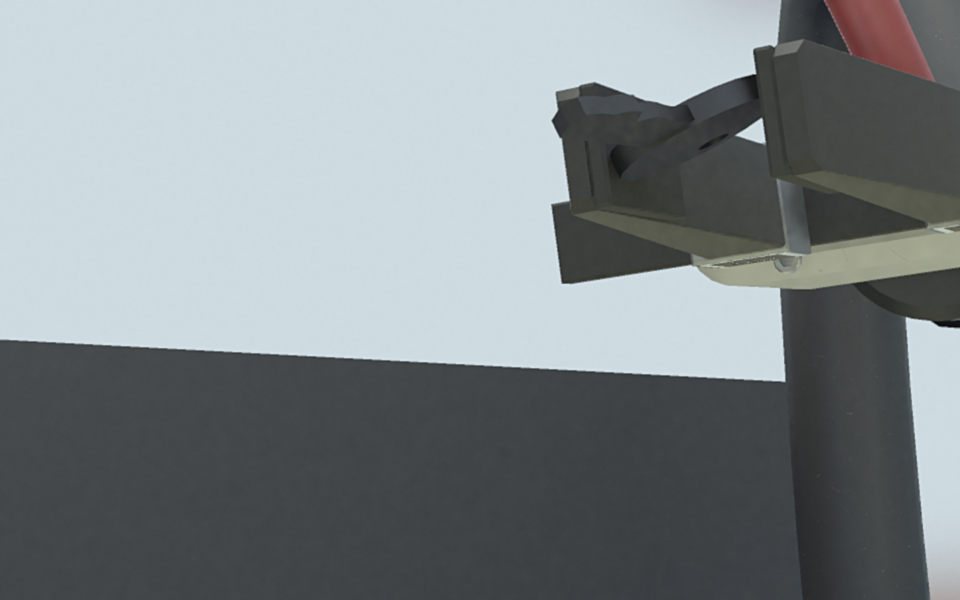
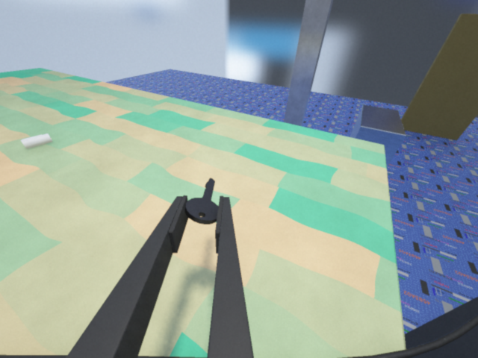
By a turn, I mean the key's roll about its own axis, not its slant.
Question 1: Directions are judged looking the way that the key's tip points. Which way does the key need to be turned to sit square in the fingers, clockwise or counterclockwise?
Counterclockwise
